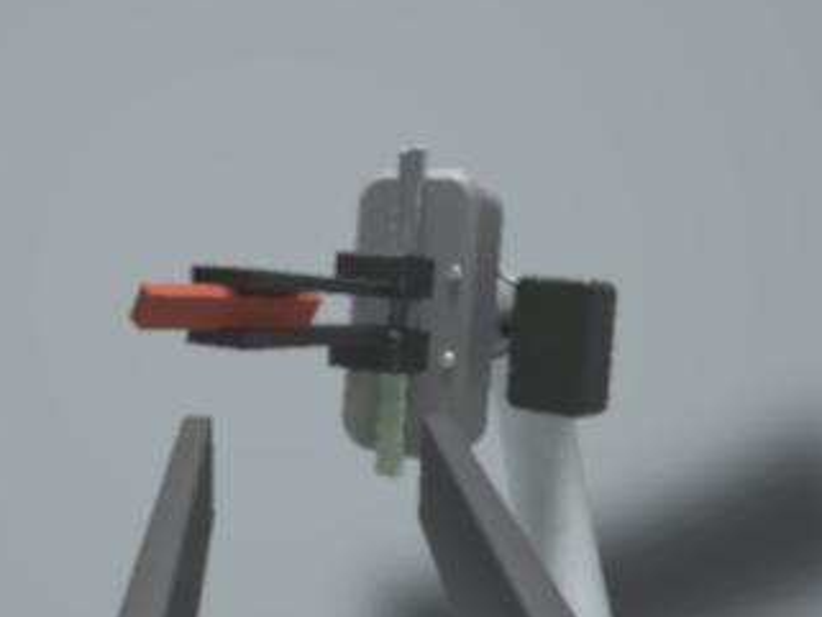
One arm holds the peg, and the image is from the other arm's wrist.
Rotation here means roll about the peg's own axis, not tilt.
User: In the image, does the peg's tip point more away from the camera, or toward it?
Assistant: toward

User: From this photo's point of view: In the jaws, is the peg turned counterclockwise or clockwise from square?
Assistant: clockwise

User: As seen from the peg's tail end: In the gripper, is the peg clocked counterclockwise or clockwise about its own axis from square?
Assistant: counterclockwise
